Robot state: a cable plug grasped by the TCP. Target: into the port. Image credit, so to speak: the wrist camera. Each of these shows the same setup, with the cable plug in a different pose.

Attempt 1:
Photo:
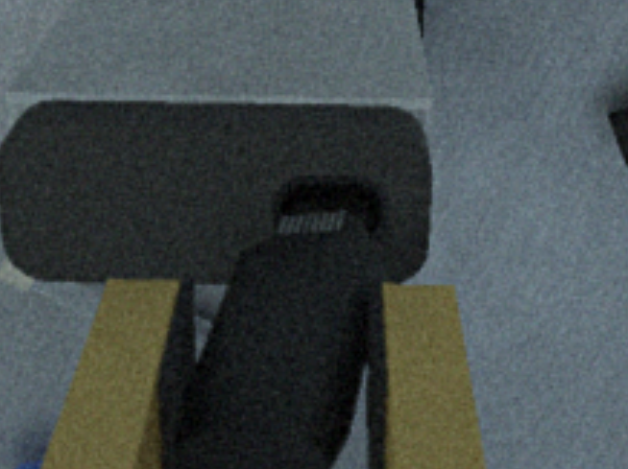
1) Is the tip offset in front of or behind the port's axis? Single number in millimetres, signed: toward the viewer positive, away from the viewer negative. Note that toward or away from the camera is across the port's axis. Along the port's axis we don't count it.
-1
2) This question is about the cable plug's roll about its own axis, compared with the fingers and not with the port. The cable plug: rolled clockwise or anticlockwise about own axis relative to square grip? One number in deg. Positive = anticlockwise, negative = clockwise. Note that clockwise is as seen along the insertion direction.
13
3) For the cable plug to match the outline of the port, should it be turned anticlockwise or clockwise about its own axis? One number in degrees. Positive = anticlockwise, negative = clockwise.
-12
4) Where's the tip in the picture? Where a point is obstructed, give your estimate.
(321, 236)
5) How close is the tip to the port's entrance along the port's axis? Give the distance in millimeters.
4 mm

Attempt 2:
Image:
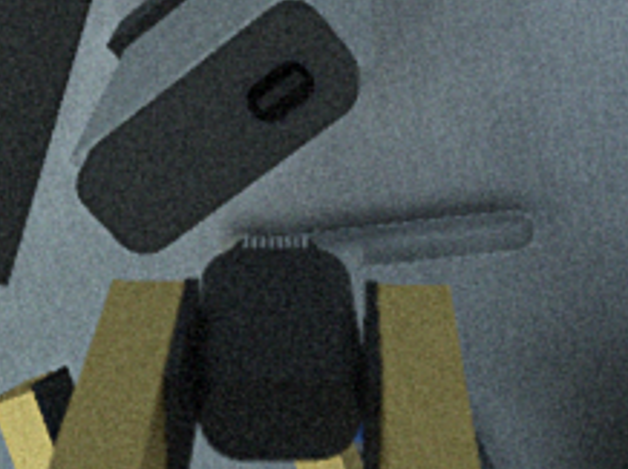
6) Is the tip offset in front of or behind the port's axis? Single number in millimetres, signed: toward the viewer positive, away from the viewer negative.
2
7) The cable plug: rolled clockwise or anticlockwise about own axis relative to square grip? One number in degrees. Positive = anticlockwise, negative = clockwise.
0
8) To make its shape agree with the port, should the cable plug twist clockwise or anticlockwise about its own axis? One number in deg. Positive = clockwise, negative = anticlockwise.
-40
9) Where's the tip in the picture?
(275, 262)
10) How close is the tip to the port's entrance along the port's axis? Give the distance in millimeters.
68 mm

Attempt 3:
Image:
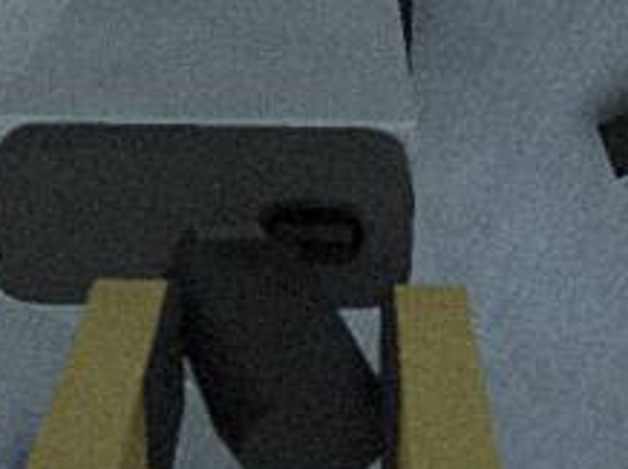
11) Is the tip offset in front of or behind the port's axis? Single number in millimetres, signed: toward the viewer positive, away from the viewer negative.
-1
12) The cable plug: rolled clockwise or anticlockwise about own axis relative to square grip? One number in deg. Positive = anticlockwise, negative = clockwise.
-7
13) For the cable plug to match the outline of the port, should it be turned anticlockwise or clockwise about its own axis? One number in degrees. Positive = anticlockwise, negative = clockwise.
7
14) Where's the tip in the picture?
(221, 247)
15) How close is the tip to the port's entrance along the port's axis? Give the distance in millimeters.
3 mm

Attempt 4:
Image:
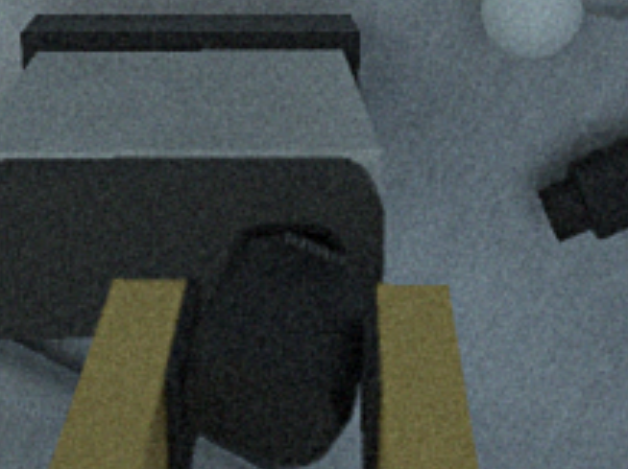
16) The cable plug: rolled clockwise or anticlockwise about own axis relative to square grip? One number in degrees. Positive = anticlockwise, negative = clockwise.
-22
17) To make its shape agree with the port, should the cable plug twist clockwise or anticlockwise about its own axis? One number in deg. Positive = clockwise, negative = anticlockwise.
-22
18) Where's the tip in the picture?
(305, 267)
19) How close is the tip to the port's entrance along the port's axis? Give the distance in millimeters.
3 mm
